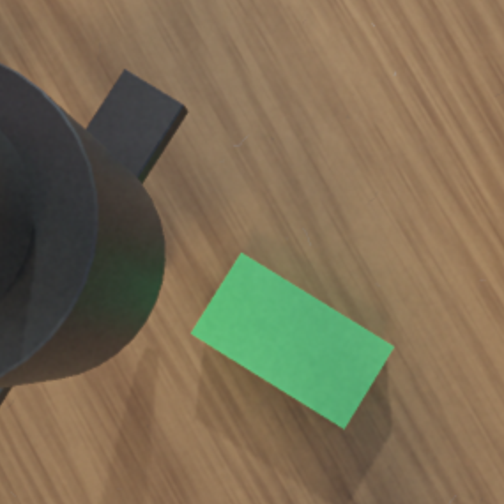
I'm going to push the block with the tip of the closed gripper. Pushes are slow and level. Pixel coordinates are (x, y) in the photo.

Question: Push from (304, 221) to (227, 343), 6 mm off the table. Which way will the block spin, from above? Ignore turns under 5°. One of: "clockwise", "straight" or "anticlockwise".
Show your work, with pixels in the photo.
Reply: In the photo, it goes mostly down.
The center of mass is at (294, 340).
The push's line passes left of the center of mass.
Pushing down, left of the center of mass, turns it counterclockwise.
Answer: anticlockwise
